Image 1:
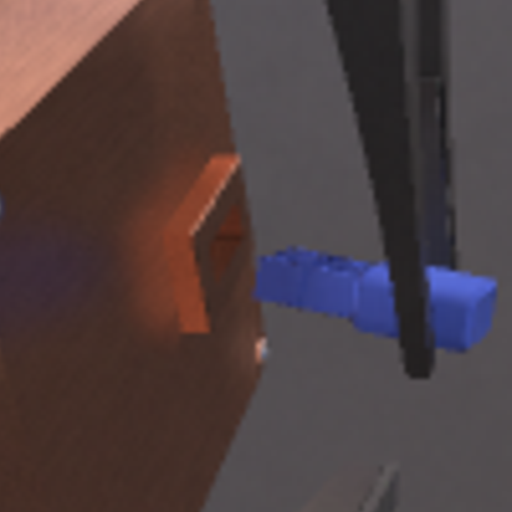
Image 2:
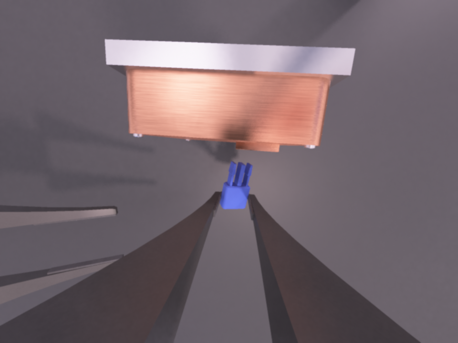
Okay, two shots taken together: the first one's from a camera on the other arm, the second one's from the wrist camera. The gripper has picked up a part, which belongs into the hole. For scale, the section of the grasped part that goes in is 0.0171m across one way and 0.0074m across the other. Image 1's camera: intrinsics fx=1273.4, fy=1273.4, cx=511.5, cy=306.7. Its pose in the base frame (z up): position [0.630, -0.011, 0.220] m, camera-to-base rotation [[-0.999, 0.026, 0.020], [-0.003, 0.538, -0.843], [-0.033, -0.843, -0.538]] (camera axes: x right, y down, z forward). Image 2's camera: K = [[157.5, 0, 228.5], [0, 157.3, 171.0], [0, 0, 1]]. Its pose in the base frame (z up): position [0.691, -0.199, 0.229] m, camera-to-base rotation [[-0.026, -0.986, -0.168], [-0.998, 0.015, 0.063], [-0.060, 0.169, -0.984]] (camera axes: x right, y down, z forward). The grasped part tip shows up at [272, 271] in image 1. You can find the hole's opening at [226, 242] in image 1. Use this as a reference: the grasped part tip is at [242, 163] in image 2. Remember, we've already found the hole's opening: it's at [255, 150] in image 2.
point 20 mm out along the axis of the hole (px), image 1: [335, 244]
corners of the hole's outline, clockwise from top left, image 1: [237, 199], [243, 237], [216, 286], [208, 247]
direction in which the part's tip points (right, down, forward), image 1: [-0.97, -0.20, 0.14]
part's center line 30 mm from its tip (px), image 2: [234, 197]
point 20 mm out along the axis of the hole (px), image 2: [253, 175]
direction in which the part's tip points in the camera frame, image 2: [0.19, -0.93, -0.30]
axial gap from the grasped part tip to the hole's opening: 10.8 mm
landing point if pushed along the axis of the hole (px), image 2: [243, 149]
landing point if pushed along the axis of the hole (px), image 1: [212, 270]
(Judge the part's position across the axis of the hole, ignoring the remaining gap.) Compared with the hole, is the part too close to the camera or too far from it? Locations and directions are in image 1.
Too close
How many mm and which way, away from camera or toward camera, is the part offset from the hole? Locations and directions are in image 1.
7.8 mm toward the camera.
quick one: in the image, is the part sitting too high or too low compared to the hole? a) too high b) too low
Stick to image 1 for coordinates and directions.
b
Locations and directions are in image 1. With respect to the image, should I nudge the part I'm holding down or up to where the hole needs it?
up
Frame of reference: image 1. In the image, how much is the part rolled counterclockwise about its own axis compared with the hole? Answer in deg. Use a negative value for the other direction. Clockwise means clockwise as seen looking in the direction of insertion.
-24
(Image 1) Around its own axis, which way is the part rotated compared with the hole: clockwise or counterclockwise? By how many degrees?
clockwise, 24°
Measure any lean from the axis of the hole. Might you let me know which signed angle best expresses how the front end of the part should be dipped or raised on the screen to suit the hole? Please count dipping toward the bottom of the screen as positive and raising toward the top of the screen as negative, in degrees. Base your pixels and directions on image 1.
+10°
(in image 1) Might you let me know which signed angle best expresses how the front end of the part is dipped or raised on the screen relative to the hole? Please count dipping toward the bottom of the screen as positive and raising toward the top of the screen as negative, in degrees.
-10°
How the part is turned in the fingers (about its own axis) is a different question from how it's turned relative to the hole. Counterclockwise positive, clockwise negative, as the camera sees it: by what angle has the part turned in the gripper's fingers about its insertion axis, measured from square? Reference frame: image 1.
-23°
